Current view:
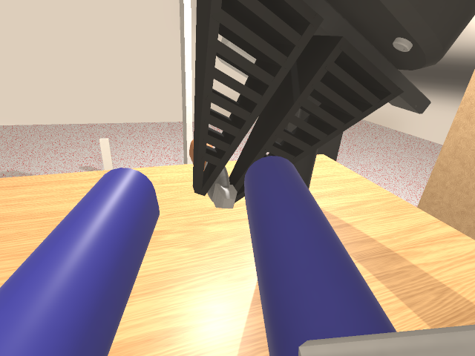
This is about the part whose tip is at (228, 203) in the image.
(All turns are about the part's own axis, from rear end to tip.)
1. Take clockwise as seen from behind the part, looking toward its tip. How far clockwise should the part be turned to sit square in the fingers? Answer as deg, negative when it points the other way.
-16

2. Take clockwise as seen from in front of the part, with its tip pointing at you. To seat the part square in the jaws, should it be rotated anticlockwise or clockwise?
Clockwise

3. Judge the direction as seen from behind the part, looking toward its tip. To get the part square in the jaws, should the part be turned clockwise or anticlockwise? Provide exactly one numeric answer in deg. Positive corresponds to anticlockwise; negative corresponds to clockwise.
16

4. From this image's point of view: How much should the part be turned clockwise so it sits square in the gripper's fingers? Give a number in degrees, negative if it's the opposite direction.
16
